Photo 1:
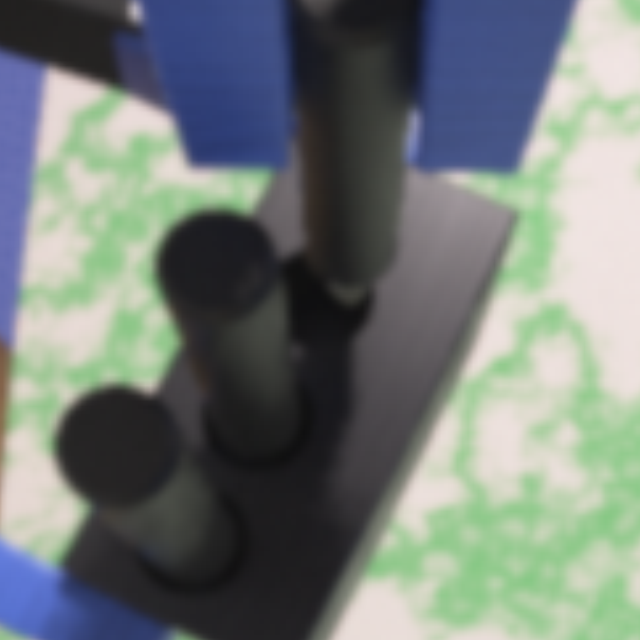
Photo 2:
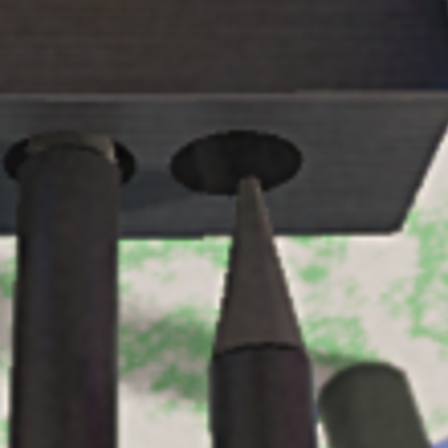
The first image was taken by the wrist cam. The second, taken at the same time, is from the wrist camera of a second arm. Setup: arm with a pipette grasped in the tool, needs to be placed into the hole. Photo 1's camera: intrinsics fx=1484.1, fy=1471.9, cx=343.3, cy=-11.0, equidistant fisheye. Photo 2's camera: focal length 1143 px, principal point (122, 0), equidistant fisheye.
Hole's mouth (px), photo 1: (319, 297)
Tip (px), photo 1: (349, 297)
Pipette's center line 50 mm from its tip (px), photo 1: (353, 146)
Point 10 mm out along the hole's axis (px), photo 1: (318, 273)
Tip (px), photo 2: (248, 182)
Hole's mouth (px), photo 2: (236, 165)
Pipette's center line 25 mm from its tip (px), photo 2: (262, 406)
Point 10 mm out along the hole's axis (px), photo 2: (241, 251)
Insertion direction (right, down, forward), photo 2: [0.00, -0.79, 0.61]
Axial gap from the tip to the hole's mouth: 0.2 mm
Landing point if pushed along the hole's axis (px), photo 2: (248, 180)
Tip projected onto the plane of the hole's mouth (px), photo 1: (349, 297)

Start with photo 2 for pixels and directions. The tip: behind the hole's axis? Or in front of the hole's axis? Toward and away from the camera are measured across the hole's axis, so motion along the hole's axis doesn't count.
Behind

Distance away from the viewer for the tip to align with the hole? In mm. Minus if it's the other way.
-3.6
